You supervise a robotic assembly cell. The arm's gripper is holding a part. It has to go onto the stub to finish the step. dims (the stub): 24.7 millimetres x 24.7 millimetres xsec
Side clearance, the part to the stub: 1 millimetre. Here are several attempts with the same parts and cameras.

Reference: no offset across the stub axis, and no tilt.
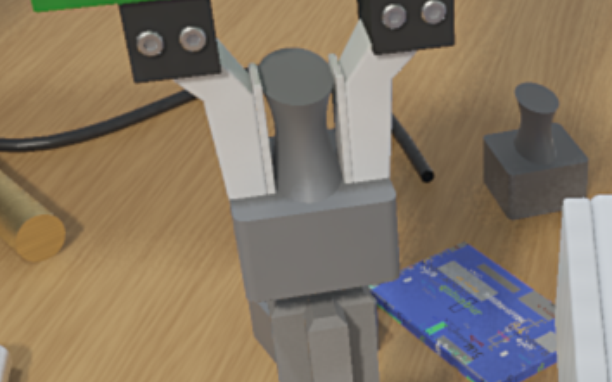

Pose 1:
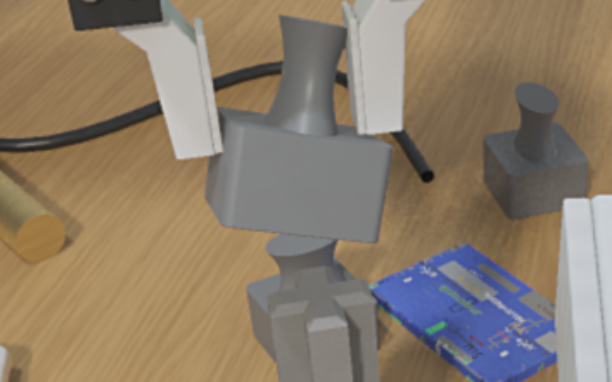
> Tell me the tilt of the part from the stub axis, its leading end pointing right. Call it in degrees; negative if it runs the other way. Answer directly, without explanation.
-14
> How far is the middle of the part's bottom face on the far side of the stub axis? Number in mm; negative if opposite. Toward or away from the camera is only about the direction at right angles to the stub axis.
0.0
